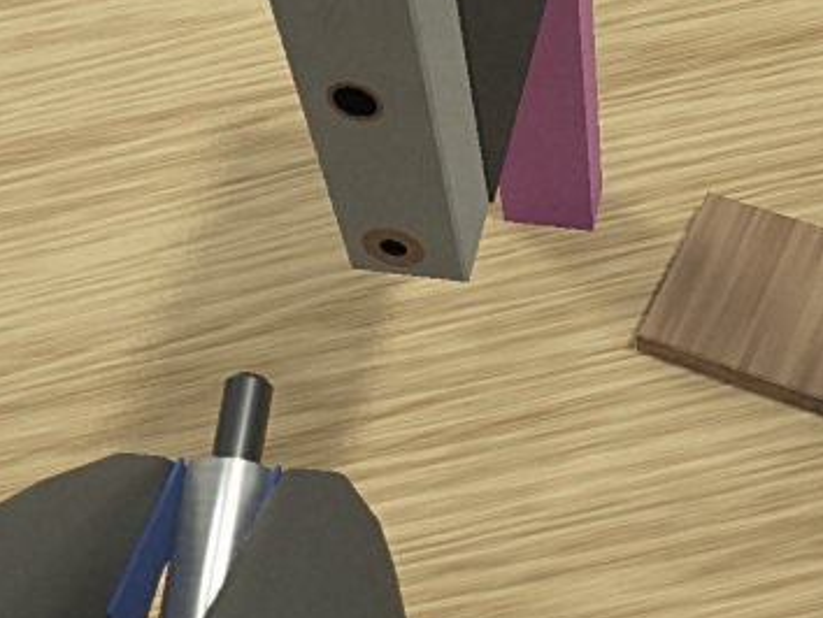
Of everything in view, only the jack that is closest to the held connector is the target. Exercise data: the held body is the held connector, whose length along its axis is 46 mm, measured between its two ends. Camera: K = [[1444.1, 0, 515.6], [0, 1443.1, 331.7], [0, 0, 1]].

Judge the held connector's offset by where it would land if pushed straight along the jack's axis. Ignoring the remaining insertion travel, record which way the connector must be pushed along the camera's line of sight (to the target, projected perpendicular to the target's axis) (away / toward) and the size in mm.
Away, 3.7 mm
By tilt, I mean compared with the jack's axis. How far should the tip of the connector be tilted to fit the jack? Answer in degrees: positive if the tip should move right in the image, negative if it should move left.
+8°
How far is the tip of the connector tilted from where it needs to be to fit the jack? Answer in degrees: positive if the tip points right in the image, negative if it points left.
-8°
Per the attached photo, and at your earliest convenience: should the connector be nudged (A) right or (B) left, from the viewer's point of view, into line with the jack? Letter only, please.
A
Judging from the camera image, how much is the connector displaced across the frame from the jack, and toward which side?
1.1 mm toward the left
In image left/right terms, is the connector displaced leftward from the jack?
Yes
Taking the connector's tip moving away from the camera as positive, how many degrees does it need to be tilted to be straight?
7°
